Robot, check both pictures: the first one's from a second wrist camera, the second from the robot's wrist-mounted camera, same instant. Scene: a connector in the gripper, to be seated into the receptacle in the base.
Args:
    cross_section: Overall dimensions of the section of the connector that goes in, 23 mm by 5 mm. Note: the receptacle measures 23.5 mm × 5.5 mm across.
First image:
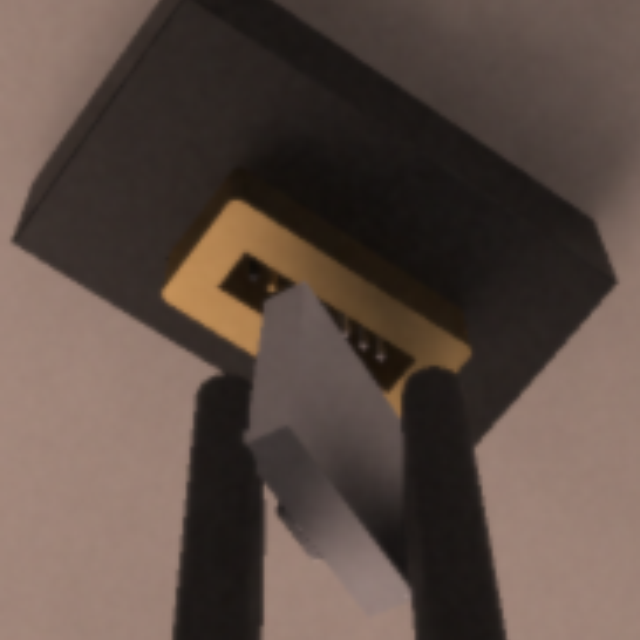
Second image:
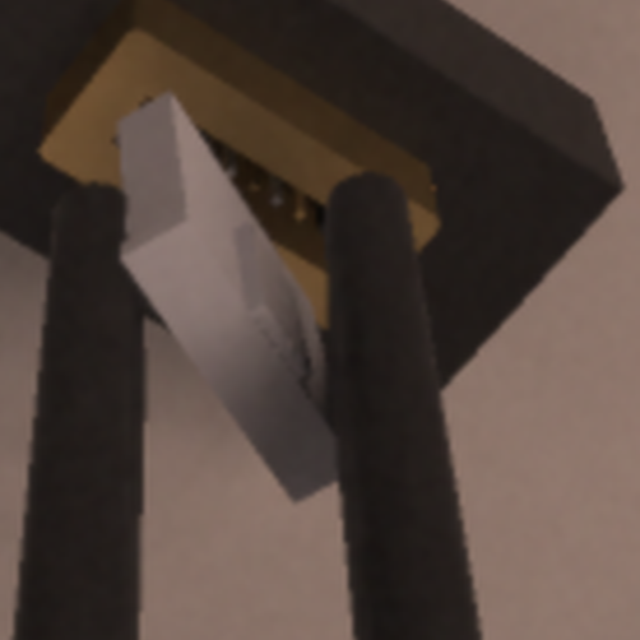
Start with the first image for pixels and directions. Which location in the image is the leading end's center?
x=340, y=368
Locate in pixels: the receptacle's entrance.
x=318, y=324
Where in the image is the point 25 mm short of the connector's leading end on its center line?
x=330, y=516
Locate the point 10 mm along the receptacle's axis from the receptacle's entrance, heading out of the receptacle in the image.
x=319, y=368
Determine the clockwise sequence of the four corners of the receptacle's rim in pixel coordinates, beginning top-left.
x=245, y=250, x=417, y=359, x=388, y=393, x=216, y=287
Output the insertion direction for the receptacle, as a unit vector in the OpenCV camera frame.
[-0.02, -0.41, 0.91]
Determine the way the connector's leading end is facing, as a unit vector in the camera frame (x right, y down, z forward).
[0.04, -0.50, 0.87]
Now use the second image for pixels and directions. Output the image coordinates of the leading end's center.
x=216, y=213
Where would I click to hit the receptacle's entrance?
x=242, y=188
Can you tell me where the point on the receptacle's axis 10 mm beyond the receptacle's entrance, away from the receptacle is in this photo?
x=244, y=249
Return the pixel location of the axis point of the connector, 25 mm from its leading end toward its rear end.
x=241, y=357
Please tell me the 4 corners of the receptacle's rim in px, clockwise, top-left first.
x=147, y=95, x=370, y=233, x=332, y=277, x=110, y=142
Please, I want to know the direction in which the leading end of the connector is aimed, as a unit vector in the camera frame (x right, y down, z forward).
[-0.08, -0.33, 0.94]
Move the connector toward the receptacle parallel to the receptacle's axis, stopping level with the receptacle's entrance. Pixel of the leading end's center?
x=215, y=171
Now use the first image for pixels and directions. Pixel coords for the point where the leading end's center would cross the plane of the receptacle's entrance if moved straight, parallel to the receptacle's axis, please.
x=338, y=337
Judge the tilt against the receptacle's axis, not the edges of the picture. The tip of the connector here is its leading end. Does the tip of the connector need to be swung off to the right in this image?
No.
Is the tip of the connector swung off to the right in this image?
Yes.
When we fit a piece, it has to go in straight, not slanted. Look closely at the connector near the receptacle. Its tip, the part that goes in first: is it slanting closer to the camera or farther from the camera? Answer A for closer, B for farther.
A
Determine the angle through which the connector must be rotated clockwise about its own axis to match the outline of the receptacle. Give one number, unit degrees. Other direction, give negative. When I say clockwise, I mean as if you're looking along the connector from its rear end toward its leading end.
-23.9
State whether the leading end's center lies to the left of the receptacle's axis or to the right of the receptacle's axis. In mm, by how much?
Right, 2.3 mm
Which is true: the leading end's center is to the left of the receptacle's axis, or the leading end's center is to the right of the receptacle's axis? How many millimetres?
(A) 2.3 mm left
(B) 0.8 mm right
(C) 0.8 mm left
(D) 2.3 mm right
D
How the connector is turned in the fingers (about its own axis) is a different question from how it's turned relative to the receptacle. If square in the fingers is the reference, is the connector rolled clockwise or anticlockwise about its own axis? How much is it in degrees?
Anticlockwise, 28.8°
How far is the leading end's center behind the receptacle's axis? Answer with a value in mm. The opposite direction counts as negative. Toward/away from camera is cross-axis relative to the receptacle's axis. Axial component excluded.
1.8
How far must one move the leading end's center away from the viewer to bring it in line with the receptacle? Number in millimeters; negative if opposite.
-1.8
